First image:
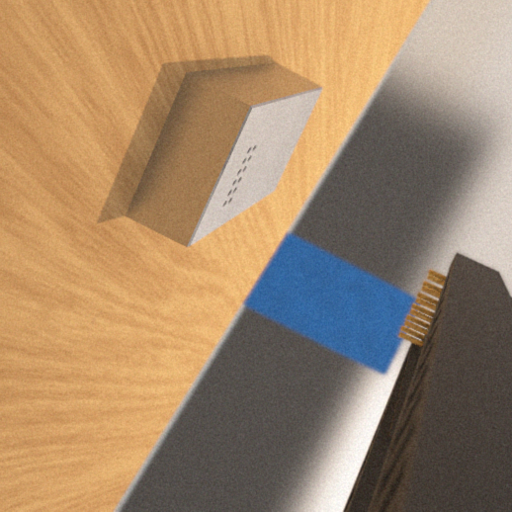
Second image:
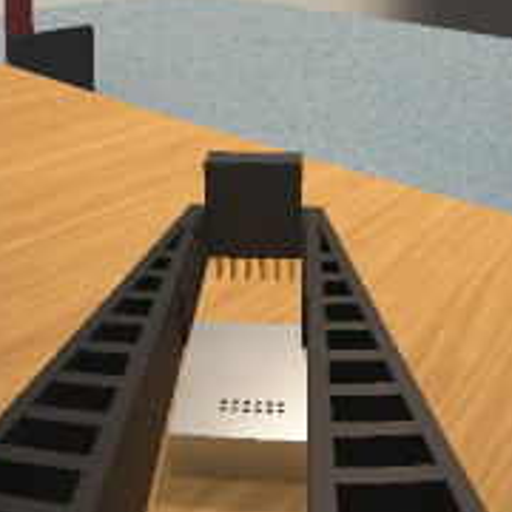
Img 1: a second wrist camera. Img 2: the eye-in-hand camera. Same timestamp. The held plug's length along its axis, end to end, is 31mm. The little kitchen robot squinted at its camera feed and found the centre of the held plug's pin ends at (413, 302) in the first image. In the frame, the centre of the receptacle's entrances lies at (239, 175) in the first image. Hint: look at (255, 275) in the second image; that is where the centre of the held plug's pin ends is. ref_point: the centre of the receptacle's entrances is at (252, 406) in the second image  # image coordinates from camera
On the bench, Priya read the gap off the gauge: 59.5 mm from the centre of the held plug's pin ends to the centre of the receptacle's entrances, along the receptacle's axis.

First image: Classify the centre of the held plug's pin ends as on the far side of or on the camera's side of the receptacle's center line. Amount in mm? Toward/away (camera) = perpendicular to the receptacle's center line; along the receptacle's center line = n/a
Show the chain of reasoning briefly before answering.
The first image: leading end at (413, 302), receptacle at (239, 175)
The second image: leading end at (255, 275), receptacle at (252, 406)
Let g be the gap along the axis, d the offset away from the first image's camera, and s the offset downward in the first image
s ≈ 8.8 mm
In the first image it looks 52.9 mm out along the axis: 0.97 g + 0.26 d - 0.01 s = 52.9
In the second image it looks 0.2 mm across the axis (right is positive): 0.44 d + 0.9 s = 0.2
Solving: g = 59.3 mm, d = -17.5 mm
Final answer: 17.5 mm to the camera's side
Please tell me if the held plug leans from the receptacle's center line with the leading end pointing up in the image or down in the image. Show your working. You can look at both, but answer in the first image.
Leading end at (413, 302)
10 mm back along its center line: (449, 318)
If it were straight, that would be at (448, 320)
The difference has a component of 1.8 px up in the image
At about 3.98 px/mm, that's 1.8 / 3.98 = 0.5 mm
Its tail end leans asin(0.5 / 10) = 3° that way, so its leading end points down in the image
Final answer: down
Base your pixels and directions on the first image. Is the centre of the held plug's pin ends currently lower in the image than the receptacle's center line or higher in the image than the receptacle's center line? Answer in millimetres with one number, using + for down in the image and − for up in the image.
8.8
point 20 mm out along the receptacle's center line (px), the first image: (302, 208)
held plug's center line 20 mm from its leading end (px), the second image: (254, 200)
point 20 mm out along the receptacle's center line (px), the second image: (253, 356)
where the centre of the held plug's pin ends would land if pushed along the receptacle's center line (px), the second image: (252, 450)
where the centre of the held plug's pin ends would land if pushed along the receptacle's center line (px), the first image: (205, 195)
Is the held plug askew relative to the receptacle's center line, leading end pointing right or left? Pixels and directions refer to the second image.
right
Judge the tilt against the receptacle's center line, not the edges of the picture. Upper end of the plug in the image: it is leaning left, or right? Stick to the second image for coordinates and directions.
left
